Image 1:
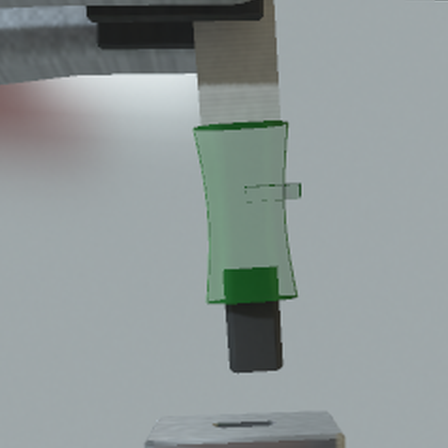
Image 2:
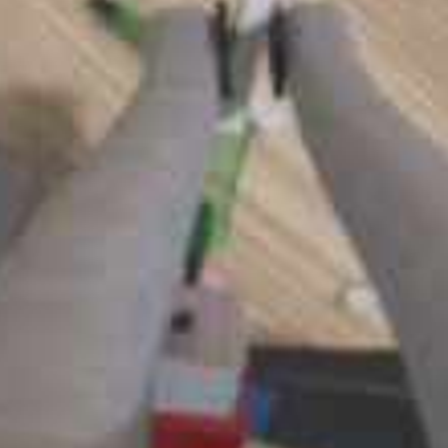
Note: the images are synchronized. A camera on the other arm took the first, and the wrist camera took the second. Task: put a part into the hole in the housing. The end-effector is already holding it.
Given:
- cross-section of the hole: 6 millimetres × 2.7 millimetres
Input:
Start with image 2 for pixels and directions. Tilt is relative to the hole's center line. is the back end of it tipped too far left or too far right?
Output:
right
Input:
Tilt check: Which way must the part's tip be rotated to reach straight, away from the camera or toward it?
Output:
The tip must be rotated 2° toward the camera.
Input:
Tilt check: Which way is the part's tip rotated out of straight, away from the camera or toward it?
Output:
The tip is rotated 2° away from the camera.
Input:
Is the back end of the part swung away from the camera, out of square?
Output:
No
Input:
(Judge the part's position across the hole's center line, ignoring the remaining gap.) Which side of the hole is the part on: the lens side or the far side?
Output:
the far side
